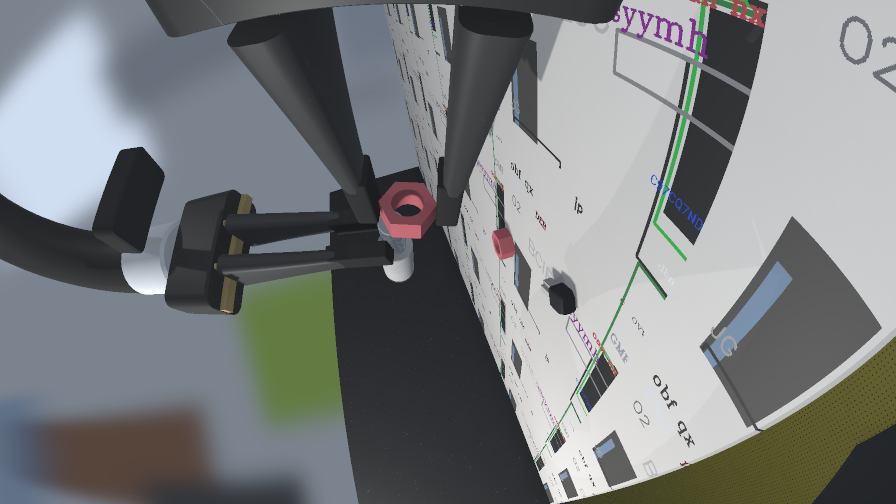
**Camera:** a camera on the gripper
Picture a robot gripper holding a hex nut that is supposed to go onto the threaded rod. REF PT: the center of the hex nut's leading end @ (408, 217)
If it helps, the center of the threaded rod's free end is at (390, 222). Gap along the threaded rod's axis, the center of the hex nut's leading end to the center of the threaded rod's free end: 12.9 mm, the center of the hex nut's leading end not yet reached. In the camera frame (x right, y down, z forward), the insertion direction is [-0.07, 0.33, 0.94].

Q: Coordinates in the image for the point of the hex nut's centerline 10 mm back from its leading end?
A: (407, 206)

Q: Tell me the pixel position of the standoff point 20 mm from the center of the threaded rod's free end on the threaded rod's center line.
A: (387, 206)

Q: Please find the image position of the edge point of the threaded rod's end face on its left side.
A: (378, 224)

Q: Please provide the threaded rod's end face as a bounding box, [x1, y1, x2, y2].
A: [378, 211, 403, 234]

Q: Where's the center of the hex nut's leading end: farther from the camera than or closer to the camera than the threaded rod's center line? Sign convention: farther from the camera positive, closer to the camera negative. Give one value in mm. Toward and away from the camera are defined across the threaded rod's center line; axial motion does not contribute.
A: -4

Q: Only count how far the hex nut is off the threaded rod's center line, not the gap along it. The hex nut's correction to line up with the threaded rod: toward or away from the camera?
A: Away

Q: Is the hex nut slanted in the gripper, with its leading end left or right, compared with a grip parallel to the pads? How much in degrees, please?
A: left, 2 degrees

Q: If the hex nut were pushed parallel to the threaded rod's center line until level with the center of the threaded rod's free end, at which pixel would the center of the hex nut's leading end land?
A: (408, 226)

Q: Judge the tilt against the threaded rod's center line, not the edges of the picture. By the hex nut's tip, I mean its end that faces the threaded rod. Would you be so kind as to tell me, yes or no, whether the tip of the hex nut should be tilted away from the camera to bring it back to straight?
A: Yes

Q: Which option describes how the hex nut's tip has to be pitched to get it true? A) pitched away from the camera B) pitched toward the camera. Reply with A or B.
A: A

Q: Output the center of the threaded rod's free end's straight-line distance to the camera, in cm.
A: 20.0 cm

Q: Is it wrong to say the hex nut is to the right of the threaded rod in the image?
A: No

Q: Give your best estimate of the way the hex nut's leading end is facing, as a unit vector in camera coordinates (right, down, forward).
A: [-0.08, 0.44, 0.89]
